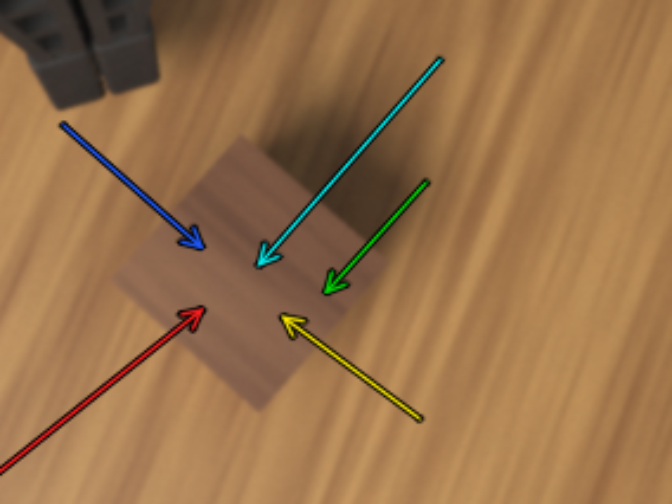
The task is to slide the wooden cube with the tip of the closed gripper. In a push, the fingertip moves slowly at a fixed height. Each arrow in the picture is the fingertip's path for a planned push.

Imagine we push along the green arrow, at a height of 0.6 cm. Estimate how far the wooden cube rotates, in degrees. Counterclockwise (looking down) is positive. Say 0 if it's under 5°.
-34
